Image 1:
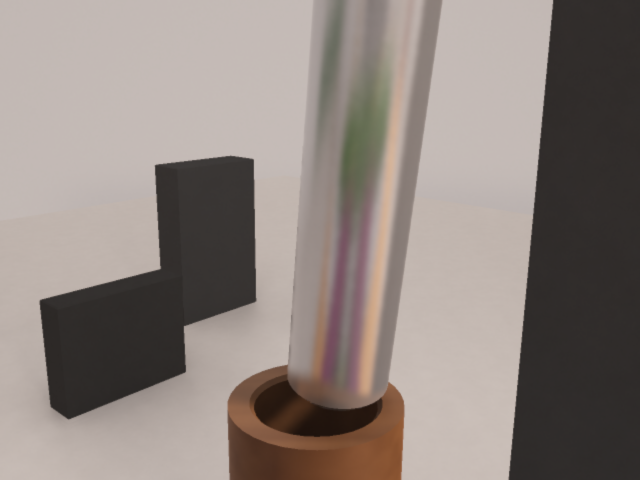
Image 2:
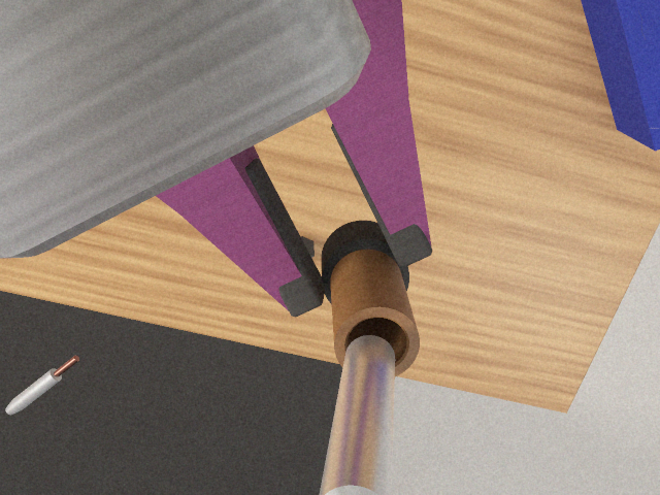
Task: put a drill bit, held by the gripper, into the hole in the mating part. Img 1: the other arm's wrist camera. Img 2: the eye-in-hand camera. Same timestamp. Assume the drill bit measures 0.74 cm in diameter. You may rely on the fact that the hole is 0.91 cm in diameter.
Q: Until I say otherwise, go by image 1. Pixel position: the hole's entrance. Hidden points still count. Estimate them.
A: (316,400)
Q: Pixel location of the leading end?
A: (336,385)
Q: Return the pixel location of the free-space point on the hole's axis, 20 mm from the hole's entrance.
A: (318,124)
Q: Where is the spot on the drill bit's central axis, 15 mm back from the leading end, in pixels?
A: (356,194)
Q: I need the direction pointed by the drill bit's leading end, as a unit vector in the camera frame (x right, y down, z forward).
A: [-0.08, 0.91, 0.40]
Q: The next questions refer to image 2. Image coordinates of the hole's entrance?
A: (377,345)
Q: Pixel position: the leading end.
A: (370,356)
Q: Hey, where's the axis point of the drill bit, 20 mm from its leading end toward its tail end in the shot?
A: (362,428)
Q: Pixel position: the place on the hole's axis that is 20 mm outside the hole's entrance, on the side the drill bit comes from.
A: (391,430)
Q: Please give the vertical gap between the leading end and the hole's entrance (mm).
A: 1
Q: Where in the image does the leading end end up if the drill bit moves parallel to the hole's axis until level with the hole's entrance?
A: (369,352)
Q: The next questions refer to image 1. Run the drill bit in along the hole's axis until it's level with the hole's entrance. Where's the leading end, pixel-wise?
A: (336,396)
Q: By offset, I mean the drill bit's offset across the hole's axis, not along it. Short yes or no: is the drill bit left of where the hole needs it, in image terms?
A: No
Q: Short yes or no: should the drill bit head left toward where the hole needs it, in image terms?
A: Yes
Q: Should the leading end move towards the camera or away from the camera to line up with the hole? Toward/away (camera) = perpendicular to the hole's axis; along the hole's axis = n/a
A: towards
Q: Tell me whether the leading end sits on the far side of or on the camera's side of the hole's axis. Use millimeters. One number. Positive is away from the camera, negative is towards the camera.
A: 1
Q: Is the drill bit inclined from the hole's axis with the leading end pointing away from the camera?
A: yes
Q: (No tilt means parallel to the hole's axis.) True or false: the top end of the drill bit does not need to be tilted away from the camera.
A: False
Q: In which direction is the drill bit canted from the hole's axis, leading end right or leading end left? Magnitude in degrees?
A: 4° left
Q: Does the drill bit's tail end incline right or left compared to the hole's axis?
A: right
